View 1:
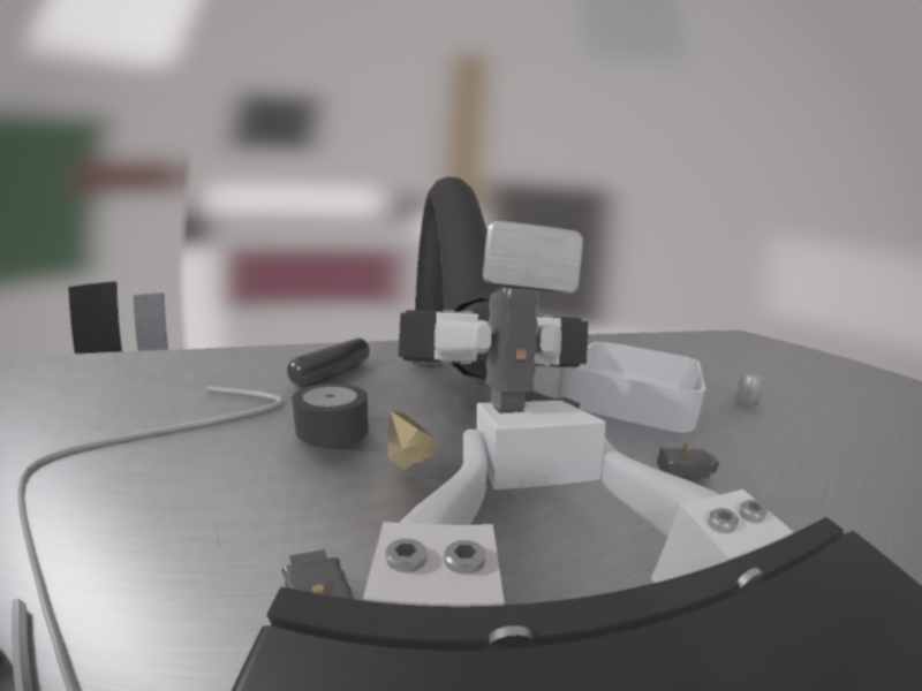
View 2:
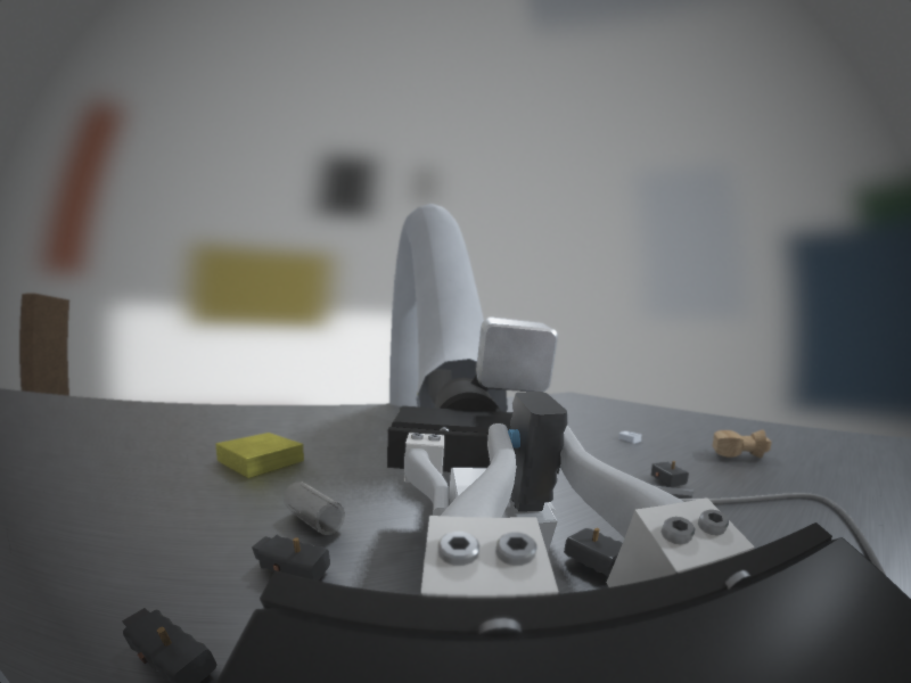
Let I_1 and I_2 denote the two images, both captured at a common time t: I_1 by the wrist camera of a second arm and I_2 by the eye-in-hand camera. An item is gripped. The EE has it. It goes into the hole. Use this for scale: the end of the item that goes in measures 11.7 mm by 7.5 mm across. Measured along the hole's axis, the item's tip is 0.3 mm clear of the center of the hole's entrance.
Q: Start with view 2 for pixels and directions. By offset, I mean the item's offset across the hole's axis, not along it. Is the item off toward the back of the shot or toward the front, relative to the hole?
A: Toward the front
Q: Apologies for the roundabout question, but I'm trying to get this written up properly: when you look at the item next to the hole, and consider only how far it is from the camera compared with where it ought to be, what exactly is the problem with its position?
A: It's too close to the camera
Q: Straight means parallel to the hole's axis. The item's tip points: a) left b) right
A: b
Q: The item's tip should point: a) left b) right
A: a
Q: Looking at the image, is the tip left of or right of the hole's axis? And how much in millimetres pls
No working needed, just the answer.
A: 0.6 mm right
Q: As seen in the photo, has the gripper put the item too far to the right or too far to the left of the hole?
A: It has put it too far to the right.
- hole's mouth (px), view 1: (508, 409)
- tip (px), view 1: (507, 407)
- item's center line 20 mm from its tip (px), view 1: (511, 339)
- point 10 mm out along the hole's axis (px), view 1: (509, 375)
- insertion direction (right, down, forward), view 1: [0.00, 1.00, 0.02]
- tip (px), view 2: (525, 501)
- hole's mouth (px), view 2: (523, 499)
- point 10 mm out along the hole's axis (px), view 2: (529, 472)
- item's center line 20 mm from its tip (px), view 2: (534, 445)
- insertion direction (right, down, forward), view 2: [-0.09, 0.98, 0.19]
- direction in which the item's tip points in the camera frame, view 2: [-0.05, 0.98, 0.19]
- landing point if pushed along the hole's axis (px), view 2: (524, 502)
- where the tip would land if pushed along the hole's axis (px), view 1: (507, 408)
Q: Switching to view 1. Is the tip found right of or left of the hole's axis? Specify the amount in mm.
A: 0.4 mm left
